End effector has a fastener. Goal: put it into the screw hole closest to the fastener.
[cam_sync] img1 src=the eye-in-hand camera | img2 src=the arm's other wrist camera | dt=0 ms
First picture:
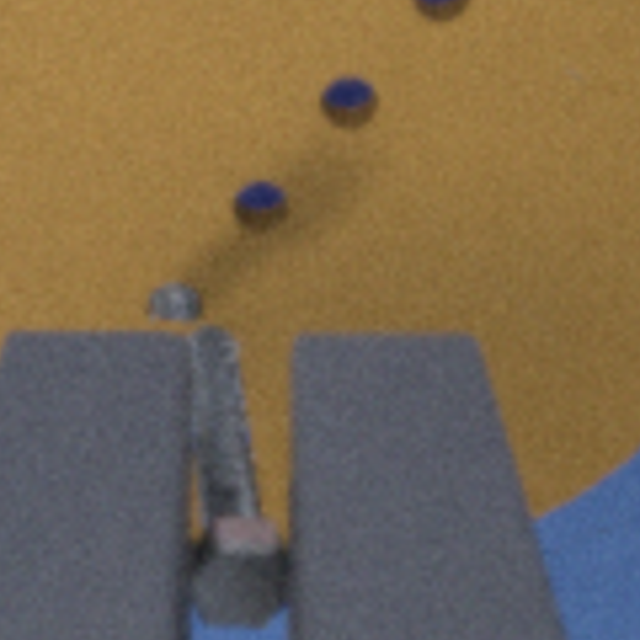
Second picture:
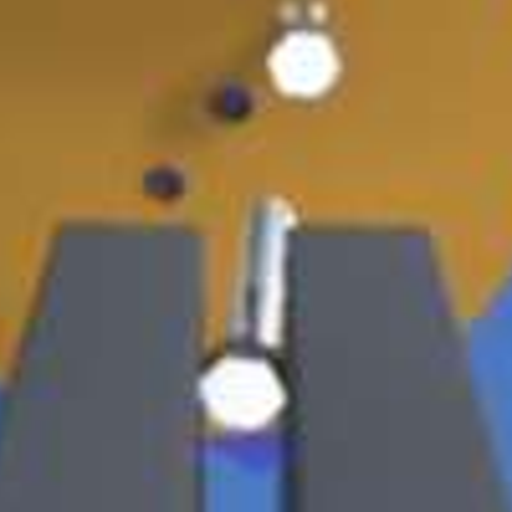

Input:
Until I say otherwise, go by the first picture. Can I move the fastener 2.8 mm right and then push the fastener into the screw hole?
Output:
No. Swing the fastener's tail end 5° left, pivoting on its leading end. Then make that move, and guide it straight in.
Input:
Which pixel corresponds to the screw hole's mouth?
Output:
(260, 207)
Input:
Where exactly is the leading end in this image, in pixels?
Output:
(208, 347)
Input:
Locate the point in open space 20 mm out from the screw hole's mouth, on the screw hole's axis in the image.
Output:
(261, 373)
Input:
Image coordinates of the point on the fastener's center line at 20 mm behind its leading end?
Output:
(238, 566)
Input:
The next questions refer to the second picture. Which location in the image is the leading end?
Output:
(269, 217)
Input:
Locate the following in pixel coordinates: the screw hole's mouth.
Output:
(230, 104)
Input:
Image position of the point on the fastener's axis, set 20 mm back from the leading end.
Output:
(243, 376)
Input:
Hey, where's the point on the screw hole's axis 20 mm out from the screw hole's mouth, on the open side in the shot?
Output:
(227, 231)
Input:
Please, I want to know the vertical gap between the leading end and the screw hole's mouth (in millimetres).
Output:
17.6 mm
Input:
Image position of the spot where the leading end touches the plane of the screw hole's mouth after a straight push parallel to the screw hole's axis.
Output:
(268, 107)
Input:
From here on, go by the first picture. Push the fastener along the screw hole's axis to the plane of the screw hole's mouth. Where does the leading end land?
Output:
(214, 203)
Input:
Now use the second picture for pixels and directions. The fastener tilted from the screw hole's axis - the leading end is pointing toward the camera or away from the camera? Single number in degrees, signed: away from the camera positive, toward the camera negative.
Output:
1
